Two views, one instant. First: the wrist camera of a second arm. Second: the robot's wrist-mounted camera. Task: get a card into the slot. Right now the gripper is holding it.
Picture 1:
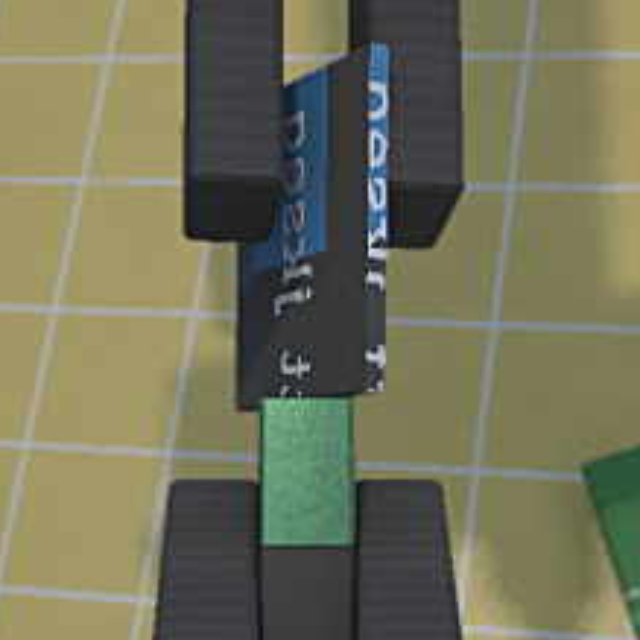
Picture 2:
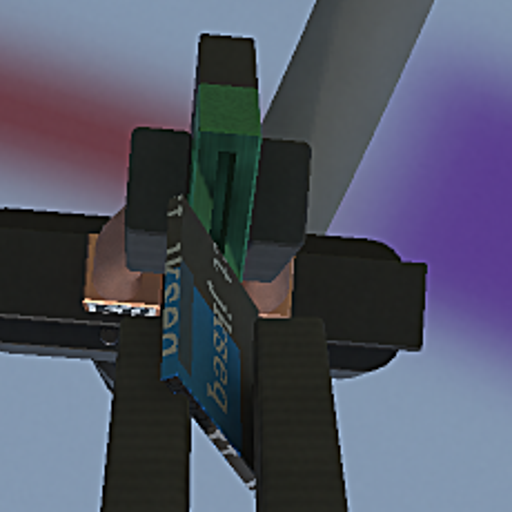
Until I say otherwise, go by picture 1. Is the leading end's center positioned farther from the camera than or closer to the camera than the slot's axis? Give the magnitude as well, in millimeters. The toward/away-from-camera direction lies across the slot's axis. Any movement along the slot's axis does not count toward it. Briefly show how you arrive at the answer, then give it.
Picture 1: leading end at (305, 402), slot at (305, 437)
Picture 2: leading end at (216, 257), slot at (218, 230)
Let g be the gap along the axis, d the offset away from picture 1's camera, and s the offset to the right in picture 1
s ≈ 0.0 mm
In picture 1 it looks 3.4 mm out along the axis: 0.97 g - 0.25 d = 3.4
In picture 2 it looks 3.7 mm out along the axis: 0.52 g - 0.85 d + 0.1 s = 3.7
Solving: g = 2.8 mm, d = -2.6 mm
=> closer, 2.6 mm
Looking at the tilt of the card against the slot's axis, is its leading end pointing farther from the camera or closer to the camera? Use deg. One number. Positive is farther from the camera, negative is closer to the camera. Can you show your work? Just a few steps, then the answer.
Leading end at (305, 402)
30 mm back along its center line: (309, 98)
If it were straight, that would be at (304, 117)
The difference has a component of 23.5 px closer to the camera
At about 4.6 px/mm, that's 23.5 / 4.6 = 5.1 mm
Its back end leans asin(5.1 / 30) = 10° that way, so its leading end points farther from the camera
=> 10
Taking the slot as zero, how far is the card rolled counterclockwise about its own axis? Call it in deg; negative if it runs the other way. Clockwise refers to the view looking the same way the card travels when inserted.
32
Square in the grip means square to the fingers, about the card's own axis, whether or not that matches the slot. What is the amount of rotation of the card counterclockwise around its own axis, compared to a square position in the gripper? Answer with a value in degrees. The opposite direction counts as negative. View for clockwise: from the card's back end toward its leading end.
26
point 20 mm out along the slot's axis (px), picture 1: (304, 246)
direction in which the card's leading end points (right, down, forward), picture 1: [-0.01, 1.00, -0.01]
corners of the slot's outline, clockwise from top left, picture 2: (218, 150), (236, 152), (218, 303), (201, 301)
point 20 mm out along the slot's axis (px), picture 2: (219, 313)
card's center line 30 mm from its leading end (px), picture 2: (216, 423)
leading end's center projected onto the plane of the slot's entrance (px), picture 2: (216, 246)
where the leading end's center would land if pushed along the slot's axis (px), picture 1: (305, 430)
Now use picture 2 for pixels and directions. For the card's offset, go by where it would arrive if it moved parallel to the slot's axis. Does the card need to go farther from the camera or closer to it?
Closer to the camera, by 2.6 mm.
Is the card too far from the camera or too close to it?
Too far from the camera, by 2.6 mm.
